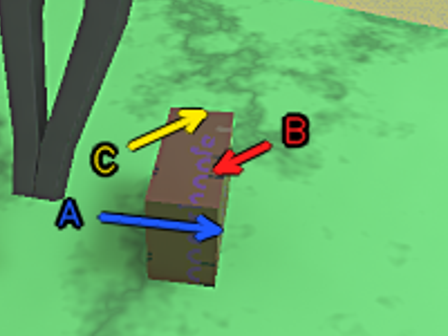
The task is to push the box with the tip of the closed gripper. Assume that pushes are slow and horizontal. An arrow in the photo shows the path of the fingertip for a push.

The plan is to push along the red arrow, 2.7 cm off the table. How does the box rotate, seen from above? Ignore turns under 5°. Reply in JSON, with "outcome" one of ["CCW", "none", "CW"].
{"outcome": "CCW"}
